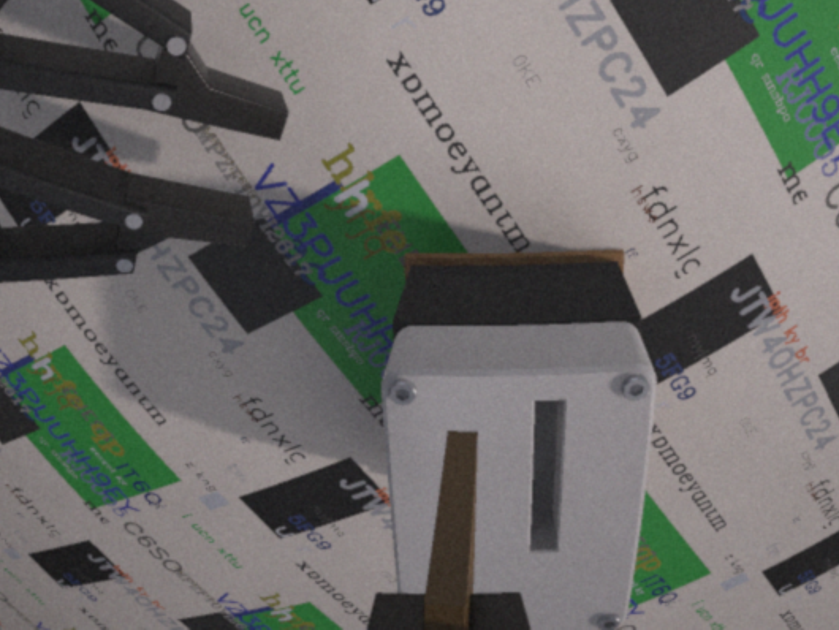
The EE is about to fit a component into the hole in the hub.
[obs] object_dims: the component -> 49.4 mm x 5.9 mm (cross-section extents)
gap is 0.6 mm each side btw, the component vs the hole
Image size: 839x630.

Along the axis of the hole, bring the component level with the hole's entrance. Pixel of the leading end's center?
x=467, y=446
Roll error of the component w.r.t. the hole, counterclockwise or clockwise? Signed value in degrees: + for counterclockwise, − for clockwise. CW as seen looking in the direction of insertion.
-2
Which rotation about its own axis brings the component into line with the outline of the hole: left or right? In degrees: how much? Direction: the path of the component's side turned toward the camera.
2° left
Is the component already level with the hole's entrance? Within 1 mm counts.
no
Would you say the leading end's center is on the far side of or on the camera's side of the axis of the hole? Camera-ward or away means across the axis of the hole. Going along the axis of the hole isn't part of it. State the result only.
camera's side
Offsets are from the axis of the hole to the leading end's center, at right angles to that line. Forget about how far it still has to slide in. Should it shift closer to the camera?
No
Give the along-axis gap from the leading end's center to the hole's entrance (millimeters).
29.2
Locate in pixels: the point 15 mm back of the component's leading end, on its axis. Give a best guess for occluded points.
x=457, y=568
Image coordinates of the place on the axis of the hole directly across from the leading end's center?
x=552, y=559
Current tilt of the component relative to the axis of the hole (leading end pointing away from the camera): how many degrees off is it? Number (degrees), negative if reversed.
0
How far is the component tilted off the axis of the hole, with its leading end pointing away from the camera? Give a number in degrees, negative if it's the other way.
0
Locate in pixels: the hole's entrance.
x=546, y=482
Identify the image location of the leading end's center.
x=461, y=521
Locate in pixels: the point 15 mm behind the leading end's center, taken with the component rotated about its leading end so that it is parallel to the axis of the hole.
x=457, y=568
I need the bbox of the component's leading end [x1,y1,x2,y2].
[447, 430, 477, 596]
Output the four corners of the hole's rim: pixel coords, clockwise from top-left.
x=534, y=402, x=564, y=401, x=556, y=551, x=529, y=551
